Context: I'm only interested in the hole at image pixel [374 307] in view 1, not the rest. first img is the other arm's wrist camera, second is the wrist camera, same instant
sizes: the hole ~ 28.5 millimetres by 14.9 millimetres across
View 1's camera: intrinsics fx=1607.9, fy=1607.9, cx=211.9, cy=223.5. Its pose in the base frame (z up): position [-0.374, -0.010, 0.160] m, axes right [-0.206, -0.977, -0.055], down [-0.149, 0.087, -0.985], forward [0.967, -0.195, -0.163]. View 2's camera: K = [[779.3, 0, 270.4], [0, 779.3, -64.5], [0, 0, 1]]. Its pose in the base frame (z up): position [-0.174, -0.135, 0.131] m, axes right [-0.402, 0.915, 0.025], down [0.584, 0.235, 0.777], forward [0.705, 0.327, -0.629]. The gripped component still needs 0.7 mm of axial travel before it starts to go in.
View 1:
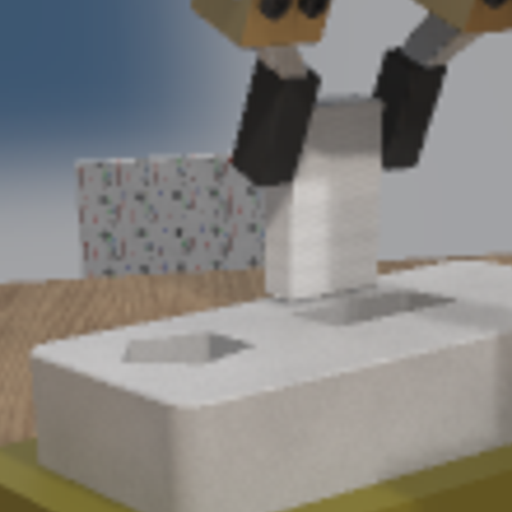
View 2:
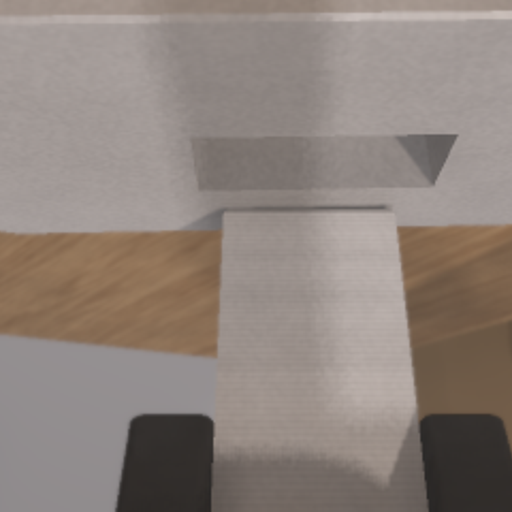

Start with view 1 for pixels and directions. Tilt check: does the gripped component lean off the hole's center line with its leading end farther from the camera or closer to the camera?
Farther
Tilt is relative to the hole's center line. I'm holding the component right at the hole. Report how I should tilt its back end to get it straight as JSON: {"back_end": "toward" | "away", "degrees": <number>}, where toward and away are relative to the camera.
{"back_end": "away", "degrees": 2}
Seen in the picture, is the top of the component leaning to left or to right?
right
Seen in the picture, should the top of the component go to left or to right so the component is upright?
left
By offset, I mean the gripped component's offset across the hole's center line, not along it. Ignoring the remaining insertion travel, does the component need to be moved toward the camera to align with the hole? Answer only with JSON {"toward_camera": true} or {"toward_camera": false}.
{"toward_camera": true}
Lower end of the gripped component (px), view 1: (321, 291)
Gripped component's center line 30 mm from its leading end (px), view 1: (325, 135)
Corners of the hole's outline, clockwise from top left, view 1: (287, 314), (406, 289), (460, 300), (339, 327)
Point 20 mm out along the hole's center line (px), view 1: (370, 199)
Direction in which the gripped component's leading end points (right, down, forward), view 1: [-0.01, 0.98, 0.21]
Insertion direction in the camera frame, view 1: [0.05, 0.99, 0.16]
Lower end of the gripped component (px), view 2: (307, 220)
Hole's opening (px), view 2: (320, 164)
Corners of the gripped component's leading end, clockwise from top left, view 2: (229, 209), (388, 209), (383, 230), (231, 230)
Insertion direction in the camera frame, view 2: [-0.03, -0.78, 0.63]
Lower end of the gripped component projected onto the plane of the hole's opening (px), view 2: (307, 214)
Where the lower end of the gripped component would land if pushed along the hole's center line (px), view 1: (321, 294)
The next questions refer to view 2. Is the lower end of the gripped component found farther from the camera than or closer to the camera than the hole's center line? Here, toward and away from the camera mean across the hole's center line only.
Farther
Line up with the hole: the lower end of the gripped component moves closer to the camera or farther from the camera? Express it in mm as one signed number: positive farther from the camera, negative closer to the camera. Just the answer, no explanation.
-16.2
